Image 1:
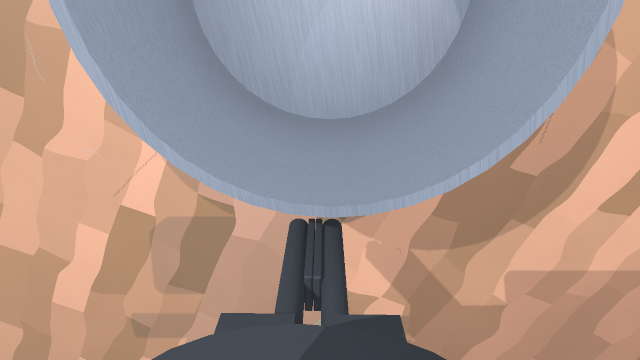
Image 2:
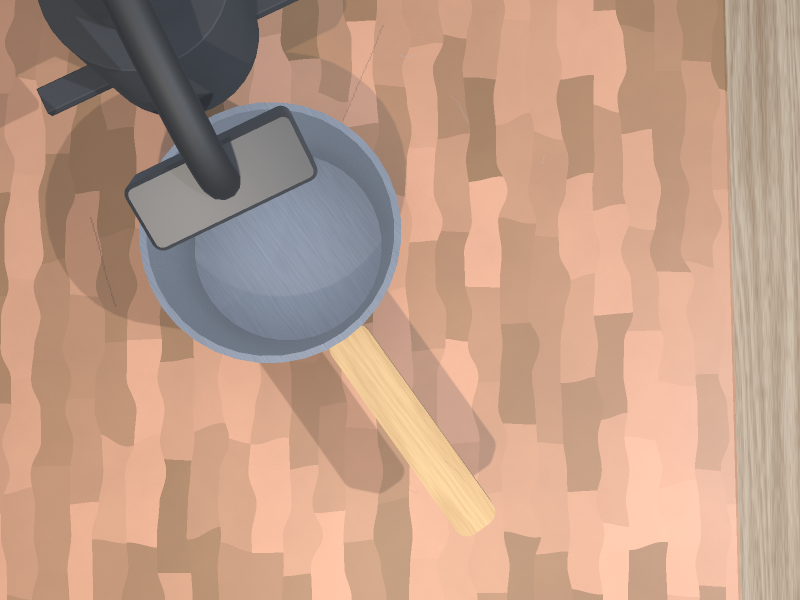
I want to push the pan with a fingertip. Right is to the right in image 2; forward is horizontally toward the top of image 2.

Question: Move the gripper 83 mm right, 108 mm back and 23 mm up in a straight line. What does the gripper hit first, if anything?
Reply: The pan
